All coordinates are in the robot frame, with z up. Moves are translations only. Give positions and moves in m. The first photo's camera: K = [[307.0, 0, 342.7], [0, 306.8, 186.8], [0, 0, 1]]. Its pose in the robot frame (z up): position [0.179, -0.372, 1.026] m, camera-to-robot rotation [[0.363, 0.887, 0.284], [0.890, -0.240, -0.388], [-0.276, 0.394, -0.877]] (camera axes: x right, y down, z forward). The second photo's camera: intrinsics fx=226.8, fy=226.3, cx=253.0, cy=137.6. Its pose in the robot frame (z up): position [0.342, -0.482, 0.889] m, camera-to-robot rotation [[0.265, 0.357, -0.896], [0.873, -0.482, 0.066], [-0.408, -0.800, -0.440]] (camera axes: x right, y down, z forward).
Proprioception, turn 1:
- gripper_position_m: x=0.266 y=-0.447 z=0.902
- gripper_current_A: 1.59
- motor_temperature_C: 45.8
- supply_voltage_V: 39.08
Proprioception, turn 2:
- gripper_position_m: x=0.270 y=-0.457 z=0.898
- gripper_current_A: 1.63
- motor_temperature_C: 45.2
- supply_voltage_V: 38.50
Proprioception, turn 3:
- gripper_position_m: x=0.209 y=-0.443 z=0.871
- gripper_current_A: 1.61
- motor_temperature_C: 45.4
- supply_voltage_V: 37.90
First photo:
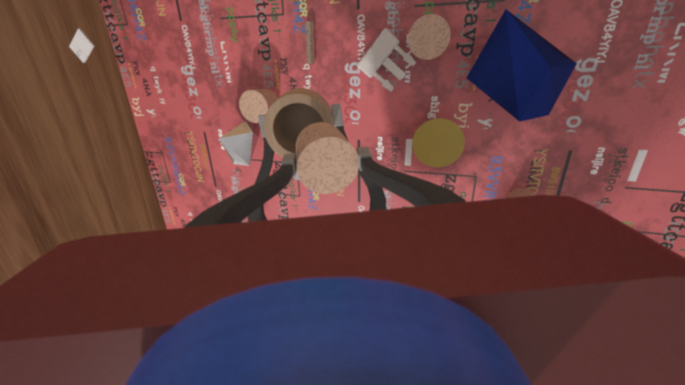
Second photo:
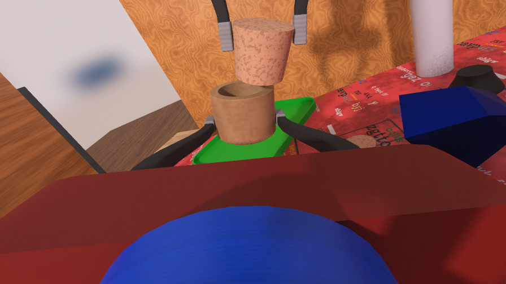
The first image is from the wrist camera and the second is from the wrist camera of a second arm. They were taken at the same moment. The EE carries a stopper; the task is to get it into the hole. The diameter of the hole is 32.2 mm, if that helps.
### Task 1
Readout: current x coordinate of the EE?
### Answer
0.209 m

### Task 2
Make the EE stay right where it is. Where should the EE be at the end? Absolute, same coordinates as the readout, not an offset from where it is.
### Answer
x=0.209 y=-0.443 z=0.871

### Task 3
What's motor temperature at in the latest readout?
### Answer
45.4 C
